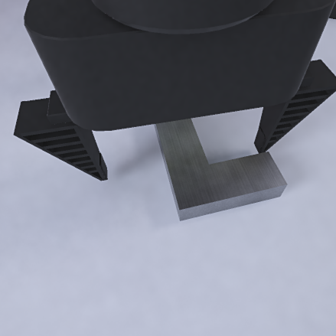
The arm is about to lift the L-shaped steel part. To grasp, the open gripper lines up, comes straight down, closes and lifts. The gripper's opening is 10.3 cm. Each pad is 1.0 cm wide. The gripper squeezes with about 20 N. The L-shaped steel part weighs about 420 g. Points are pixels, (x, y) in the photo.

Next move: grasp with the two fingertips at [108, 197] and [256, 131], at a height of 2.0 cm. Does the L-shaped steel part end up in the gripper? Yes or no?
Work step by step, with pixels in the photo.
Way in: clear.
Between the pads: nothing. They close 0.5 cm short of it.
Answer: No
